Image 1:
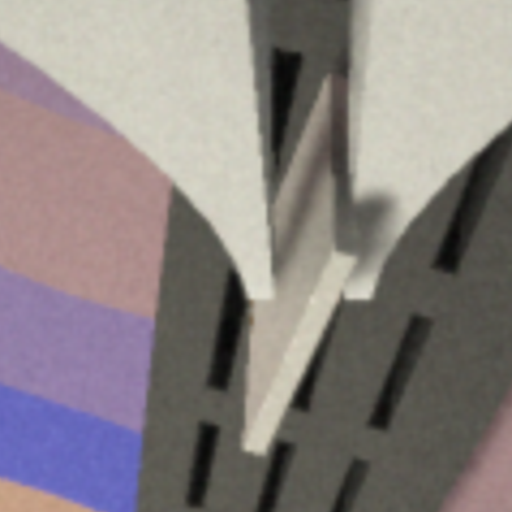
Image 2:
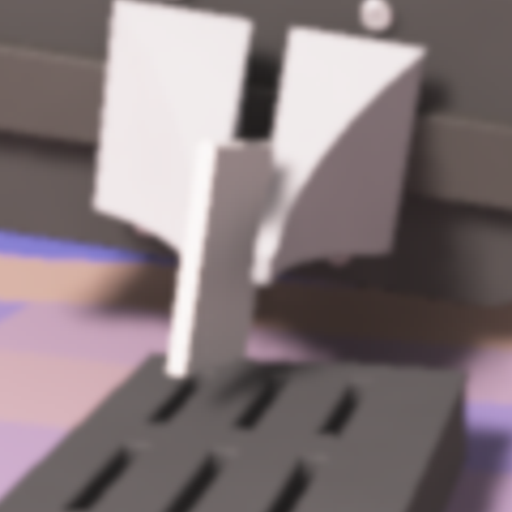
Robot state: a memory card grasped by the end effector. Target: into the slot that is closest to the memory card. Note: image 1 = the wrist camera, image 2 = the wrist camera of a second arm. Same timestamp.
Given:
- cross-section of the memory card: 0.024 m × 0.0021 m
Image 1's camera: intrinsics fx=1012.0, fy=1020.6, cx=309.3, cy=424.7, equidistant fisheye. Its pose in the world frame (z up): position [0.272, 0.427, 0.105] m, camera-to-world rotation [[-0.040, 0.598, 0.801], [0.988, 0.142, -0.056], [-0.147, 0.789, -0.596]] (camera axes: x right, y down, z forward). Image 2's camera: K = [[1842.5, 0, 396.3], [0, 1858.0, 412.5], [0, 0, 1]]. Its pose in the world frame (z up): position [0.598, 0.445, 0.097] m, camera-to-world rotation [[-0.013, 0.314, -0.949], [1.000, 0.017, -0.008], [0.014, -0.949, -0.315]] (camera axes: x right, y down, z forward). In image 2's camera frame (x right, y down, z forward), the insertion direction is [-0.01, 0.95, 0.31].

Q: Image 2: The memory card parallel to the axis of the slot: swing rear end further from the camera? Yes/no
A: No
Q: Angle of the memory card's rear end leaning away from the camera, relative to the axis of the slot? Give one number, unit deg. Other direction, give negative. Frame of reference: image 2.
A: 7
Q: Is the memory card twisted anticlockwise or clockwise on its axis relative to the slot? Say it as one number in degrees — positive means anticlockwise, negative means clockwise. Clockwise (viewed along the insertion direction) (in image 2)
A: -8
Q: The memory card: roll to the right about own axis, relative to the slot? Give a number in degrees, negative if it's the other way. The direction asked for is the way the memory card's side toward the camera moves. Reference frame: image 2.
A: -8
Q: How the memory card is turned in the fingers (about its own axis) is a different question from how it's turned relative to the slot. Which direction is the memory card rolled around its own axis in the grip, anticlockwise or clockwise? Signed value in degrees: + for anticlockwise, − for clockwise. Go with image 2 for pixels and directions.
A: -20
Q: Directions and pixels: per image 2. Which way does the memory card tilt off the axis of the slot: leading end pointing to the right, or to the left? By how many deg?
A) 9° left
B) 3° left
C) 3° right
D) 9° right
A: A
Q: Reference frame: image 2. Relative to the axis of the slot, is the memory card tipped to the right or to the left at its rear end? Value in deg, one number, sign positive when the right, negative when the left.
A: 9
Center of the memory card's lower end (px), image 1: [299, 166]
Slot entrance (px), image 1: [269, 142]
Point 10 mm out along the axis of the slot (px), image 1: [253, 198]
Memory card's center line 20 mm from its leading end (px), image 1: [297, 276]
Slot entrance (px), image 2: [180, 395]
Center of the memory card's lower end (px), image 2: [208, 365]
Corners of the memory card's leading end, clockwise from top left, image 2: [168, 373], [232, 356], [245, 358], [182, 376]
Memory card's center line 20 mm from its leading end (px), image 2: [228, 228]
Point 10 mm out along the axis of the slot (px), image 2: [179, 328]
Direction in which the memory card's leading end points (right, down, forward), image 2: [-0.16, 0.97, 0.18]
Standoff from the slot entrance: 4 mm
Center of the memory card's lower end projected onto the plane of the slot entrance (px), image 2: [209, 394]
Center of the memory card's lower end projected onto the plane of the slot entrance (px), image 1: [305, 143]
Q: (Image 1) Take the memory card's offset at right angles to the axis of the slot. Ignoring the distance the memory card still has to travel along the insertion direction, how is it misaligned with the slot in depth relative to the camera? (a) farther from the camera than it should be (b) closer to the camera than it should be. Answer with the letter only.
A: b
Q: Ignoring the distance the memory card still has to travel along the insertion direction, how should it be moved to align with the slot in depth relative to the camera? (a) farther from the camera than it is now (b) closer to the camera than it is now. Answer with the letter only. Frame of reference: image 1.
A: a
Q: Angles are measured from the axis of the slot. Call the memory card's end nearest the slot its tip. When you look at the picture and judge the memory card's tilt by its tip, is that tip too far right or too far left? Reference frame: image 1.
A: The tip is too far left.
